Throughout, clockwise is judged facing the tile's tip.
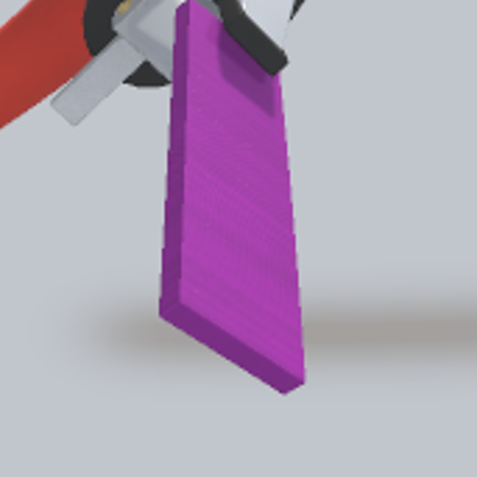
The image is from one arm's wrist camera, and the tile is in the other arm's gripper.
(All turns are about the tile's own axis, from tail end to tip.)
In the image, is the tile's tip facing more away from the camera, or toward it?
Toward
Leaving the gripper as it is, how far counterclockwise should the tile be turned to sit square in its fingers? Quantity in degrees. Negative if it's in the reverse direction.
-5
